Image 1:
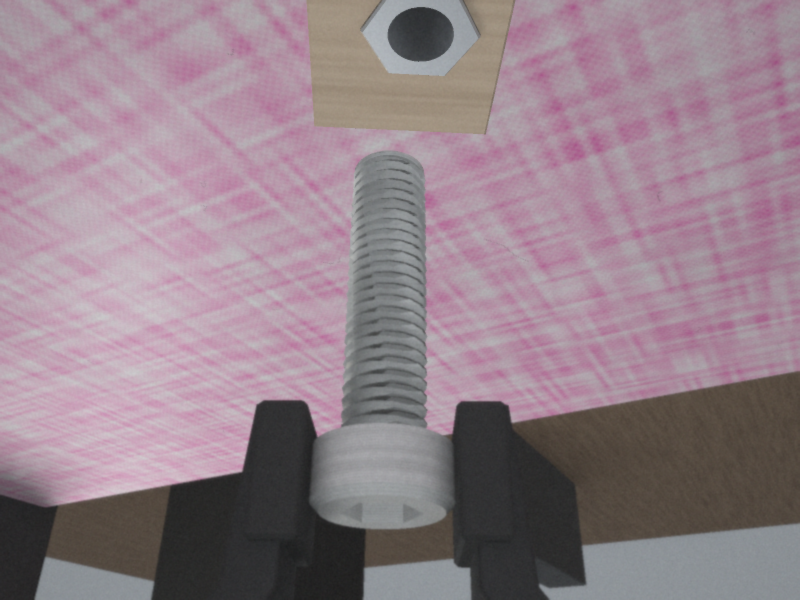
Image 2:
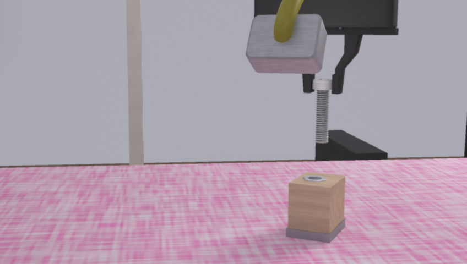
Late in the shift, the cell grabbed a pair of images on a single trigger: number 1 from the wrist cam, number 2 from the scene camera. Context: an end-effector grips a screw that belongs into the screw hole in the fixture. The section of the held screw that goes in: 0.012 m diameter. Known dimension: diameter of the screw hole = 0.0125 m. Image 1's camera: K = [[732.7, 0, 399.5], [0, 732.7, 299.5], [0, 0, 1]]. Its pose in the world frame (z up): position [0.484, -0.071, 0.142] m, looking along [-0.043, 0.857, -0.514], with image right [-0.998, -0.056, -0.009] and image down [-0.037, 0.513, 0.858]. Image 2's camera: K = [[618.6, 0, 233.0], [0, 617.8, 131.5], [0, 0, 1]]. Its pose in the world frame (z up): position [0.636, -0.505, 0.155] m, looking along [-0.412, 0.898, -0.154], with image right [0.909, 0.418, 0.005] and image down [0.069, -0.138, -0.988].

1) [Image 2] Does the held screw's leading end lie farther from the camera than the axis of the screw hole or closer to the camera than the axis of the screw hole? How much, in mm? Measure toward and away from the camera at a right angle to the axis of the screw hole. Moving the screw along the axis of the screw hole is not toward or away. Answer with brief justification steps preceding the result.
Image 2: leading end at (321, 142), screw hole at (314, 177)
Image 1: leading end at (389, 172), screw hole at (420, 35)
Let g be the gap along the axis, d the offset away from image 2's camera, and s the offset to the right in image 2
s ≈ 5.3 mm
In image 2 it looks 32.1 mm out along the axis: 0.97 g + 0.22 d = 32.1
In image 1 it looks 21.3 mm out along the axis: 0.63 g + 0.76 d + 0.16 s = 21.3
Solving: g = 33.2 mm, d = -0.6 mm
Final answer: closer, 0.6 mm
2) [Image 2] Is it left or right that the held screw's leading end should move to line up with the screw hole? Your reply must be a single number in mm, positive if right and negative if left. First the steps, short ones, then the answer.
Leading end at (321, 142), screw hole at (314, 177)
Gap along the axis ≈ 33.1 mm
Pushed straight in, it lands at (320, 178)
Its miss has a component of 6.0 px right
Scale that way ≈ 1.12 px/mm
Offset = 6.0 / 1.12 = 5.4 mm
Final answer: -5.4
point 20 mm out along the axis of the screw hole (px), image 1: (421, 112)
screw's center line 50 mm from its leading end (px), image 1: (383, 467)
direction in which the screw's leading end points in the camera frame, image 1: [0.01, -0.86, 0.51]
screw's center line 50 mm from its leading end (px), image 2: (323, 86)
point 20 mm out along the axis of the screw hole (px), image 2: (315, 156)
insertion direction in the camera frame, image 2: [0.00, 0.99, 0.15]
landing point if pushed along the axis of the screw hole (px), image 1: (392, 38)
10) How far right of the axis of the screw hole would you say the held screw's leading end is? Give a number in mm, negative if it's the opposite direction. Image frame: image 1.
-5.3
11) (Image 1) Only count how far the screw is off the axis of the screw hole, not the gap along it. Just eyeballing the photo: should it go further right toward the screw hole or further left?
It should go further right.
